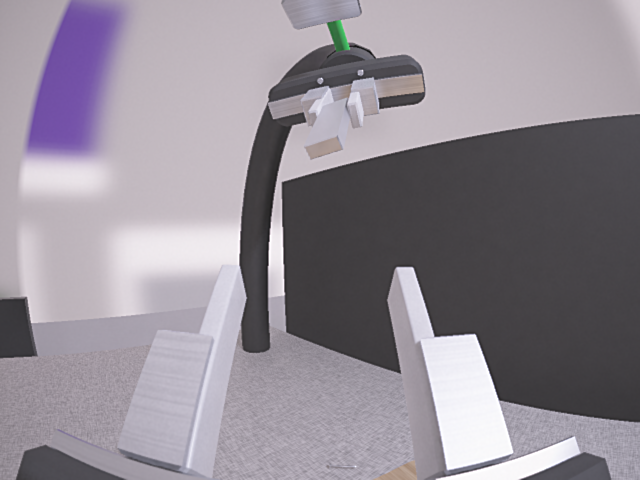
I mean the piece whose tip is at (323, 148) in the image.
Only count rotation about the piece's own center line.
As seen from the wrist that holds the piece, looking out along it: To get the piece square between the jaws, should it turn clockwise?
No
